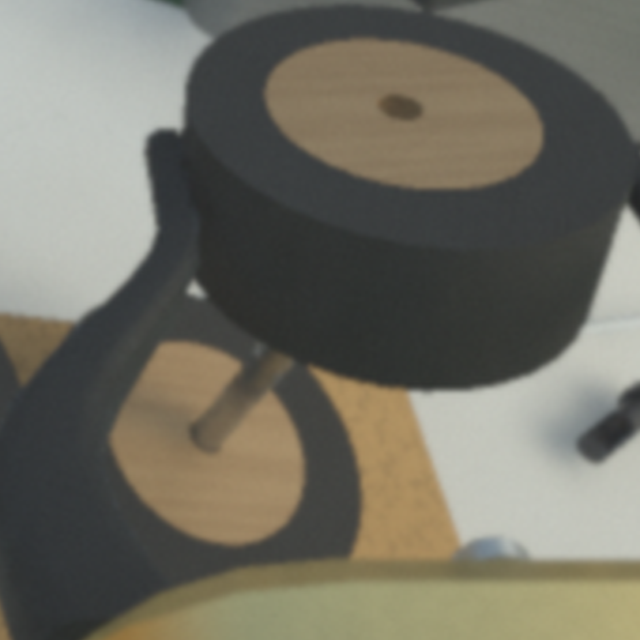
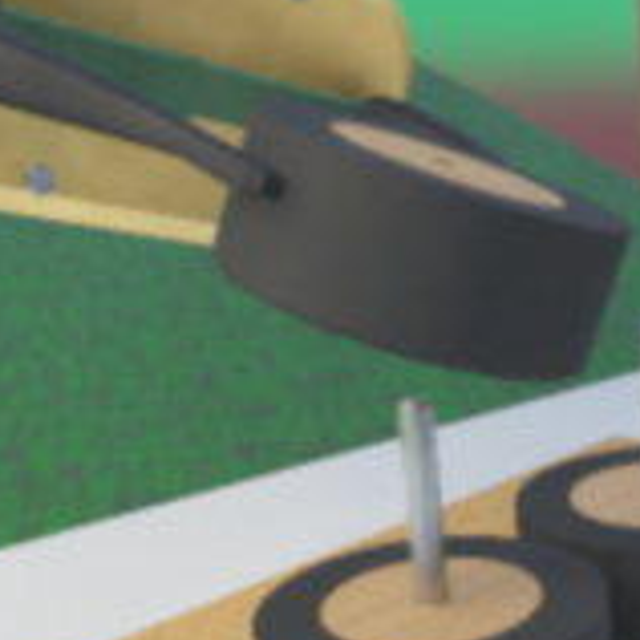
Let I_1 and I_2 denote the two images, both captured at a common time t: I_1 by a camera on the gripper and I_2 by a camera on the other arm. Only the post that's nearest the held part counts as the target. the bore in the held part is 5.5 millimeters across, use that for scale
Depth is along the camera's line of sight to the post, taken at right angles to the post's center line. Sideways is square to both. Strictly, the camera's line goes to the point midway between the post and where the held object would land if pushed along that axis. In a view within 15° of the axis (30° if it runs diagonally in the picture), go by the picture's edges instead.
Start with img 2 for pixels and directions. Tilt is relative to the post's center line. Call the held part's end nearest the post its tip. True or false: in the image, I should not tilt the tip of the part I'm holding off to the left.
True

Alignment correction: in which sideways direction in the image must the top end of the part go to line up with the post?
Left

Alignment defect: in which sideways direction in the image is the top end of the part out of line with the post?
Right

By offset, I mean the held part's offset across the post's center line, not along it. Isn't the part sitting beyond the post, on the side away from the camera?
No

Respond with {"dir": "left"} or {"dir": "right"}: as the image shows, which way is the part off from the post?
{"dir": "left"}

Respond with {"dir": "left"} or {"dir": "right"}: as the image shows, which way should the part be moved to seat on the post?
{"dir": "right"}
